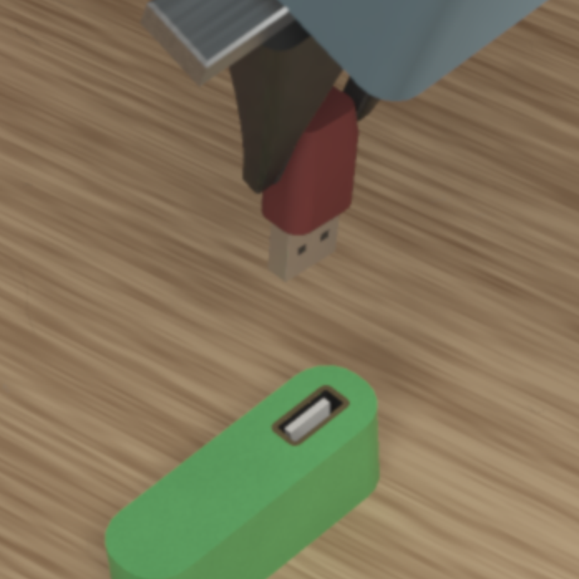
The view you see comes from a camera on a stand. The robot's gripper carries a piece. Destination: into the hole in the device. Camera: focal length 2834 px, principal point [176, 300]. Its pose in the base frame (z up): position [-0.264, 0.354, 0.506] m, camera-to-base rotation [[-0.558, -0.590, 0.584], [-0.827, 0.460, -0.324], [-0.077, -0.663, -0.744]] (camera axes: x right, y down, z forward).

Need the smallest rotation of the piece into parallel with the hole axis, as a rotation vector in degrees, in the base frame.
[-8, 0, 0]

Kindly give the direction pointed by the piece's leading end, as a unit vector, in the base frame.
[0.00, 0.13, -0.99]

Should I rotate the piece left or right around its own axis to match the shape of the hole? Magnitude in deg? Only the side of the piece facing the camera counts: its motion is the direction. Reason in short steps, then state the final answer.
Across its leading end, its midline runs from [292, 253] to [310, 267]
Matched to the hole, that would run from [292, 253] to [310, 267]
So it's rolled about 0°
So: 0 deg

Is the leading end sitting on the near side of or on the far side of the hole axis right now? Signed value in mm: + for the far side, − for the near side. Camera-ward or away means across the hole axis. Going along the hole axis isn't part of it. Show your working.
Leading end at [301, 260], hole at [310, 415]
Gap along the axis ≈ 39.6 mm
Pushed straight in, it lands at [311, 410]
Its miss has a component of 5.2 px to the far side
Scale that way ≈ 4.34 px/mm
Offset = 5.2 / 4.34 = 1.2 mm
So: 1.2

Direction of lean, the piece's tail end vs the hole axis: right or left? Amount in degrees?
right, 6 deg

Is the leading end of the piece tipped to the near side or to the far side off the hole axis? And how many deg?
near side, 4 deg

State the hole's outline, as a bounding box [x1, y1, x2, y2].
[276, 389, 344, 442]

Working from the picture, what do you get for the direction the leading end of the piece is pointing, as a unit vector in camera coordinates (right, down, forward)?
[-0.03, 0.72, 0.70]

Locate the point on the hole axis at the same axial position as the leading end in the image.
[300, 265]
